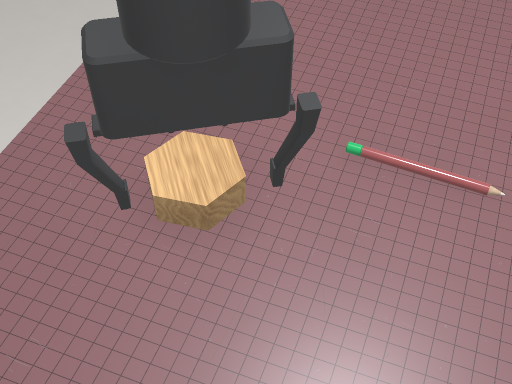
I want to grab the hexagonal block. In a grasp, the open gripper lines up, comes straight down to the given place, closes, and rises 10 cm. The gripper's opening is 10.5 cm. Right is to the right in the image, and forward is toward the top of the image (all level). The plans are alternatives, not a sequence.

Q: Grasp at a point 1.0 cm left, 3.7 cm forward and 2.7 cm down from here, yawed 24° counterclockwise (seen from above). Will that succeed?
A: Yes.

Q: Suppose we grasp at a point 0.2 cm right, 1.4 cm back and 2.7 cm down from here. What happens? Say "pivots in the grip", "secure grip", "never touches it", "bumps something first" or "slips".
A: never touches it

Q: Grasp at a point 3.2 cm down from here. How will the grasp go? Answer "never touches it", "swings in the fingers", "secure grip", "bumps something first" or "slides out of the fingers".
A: slides out of the fingers

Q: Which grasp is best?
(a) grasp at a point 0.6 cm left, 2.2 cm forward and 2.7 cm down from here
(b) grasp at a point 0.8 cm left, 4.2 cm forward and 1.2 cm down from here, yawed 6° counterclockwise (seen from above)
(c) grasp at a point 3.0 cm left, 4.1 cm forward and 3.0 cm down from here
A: (a)

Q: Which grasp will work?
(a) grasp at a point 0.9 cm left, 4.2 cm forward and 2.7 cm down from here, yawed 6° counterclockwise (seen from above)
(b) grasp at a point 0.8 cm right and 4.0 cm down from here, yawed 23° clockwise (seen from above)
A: (a)

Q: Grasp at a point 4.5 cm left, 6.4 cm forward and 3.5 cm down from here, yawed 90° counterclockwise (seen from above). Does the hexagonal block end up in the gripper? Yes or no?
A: No

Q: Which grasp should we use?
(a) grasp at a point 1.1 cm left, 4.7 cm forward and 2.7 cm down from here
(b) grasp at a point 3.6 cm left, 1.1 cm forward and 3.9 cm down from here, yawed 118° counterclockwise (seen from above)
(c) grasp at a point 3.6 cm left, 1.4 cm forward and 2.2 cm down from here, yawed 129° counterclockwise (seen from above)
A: (a)

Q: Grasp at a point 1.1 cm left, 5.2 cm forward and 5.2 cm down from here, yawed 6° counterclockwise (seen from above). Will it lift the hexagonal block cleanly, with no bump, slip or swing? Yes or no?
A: No
